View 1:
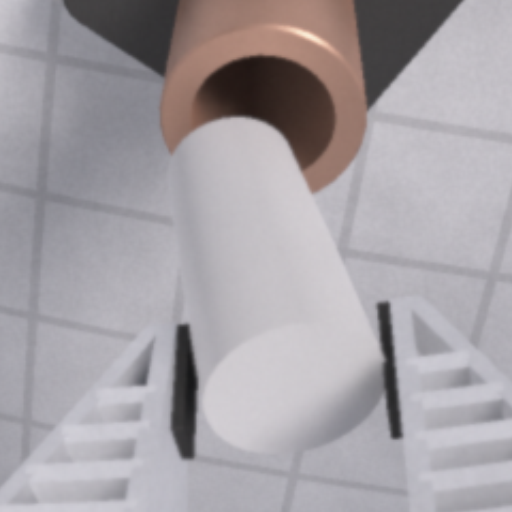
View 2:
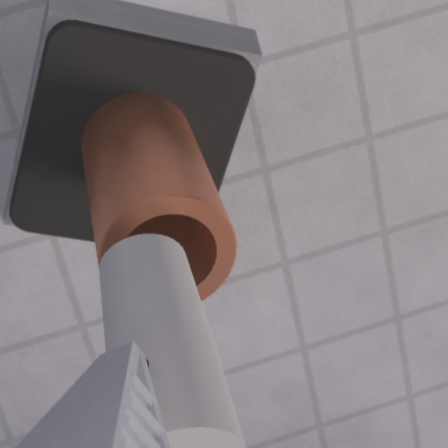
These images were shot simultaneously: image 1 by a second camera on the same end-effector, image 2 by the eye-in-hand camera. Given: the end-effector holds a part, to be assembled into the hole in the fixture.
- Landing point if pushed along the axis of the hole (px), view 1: (232, 149)
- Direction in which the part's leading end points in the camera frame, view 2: [-0.15, -0.62, 0.77]

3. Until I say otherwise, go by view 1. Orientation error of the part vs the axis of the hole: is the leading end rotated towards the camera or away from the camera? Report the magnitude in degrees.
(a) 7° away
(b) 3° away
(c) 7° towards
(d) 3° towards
d

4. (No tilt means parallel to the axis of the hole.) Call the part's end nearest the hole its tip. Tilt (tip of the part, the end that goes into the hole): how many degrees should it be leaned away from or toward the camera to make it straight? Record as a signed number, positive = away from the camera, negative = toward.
3°

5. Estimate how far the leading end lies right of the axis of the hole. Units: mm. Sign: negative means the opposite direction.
-3.7
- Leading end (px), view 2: (143, 265)
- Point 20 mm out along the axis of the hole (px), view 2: (188, 324)
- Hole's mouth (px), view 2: (168, 256)
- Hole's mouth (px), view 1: (263, 119)
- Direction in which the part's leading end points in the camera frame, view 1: [-0.19, -0.42, 0.89]
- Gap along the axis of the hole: 5.3 mm

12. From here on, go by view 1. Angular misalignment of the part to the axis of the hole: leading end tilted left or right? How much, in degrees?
Left, 12°

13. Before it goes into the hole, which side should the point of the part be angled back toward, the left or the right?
It should be angled back toward the right.
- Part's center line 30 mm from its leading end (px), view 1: (278, 333)
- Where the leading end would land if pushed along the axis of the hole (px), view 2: (139, 249)
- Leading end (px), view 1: (230, 171)

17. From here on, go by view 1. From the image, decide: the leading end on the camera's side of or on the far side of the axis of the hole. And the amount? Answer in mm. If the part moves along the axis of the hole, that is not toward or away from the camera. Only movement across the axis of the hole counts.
Far side, 4.6 mm
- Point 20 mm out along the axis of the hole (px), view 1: (260, 207)

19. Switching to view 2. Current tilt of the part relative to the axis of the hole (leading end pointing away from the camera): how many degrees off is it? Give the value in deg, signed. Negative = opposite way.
-12
